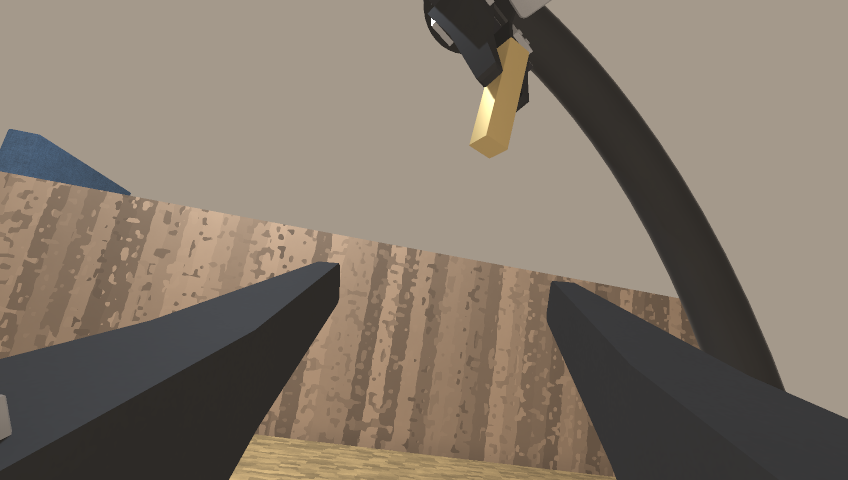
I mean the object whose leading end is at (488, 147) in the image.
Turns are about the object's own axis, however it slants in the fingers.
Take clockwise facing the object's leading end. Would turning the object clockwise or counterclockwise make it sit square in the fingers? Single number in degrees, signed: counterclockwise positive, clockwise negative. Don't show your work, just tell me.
-7
